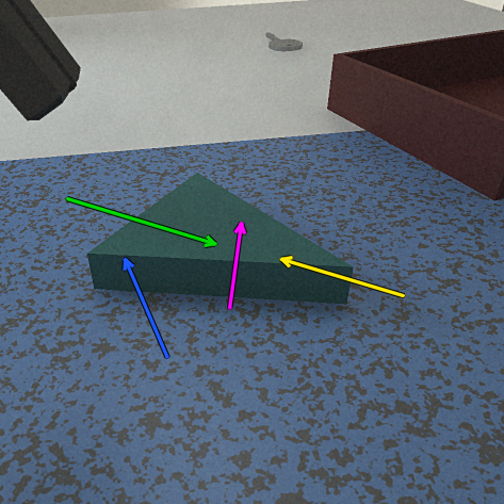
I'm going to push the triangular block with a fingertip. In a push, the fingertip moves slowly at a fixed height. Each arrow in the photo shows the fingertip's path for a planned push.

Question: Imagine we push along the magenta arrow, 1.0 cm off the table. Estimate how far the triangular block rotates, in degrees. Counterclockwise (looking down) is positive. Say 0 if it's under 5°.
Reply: 25
